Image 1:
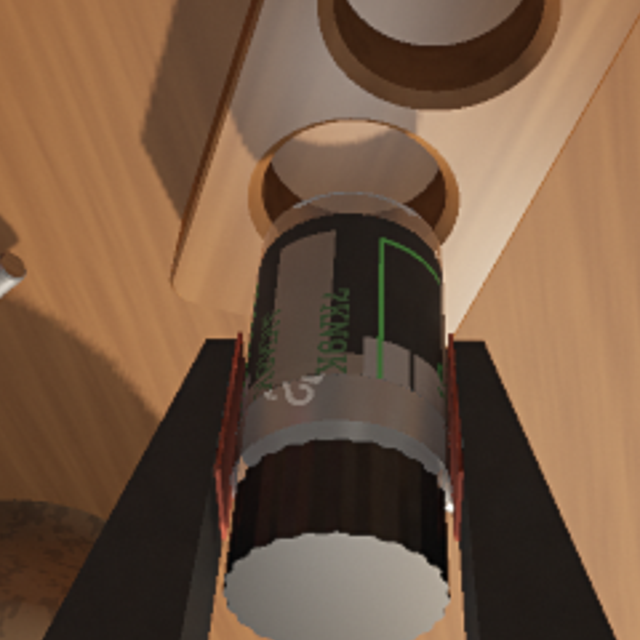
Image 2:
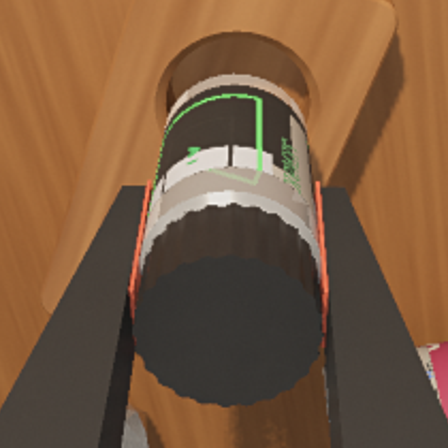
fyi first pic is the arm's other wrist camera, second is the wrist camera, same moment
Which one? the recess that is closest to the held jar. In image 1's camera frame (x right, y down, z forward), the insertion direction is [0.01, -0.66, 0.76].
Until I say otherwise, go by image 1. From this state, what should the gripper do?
It's lined up and straight, so push it straight in.
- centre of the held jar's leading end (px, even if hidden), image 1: (352, 251)
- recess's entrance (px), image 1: (353, 204)
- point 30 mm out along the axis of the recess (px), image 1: (348, 349)
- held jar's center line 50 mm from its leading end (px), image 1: (338, 552)
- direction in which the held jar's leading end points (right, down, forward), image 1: [0.02, -0.66, 0.76]
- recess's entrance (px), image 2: (237, 108)
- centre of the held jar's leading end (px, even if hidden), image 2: (236, 134)
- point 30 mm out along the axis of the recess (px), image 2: (233, 188)
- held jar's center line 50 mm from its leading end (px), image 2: (229, 306)
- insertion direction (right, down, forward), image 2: [0.00, -0.42, 0.91]
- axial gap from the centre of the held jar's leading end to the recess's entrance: 0.011 m
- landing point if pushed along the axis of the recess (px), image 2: (237, 108)
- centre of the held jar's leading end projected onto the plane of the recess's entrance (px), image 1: (353, 204)
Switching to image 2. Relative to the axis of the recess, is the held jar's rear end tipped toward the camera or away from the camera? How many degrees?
0 degrees
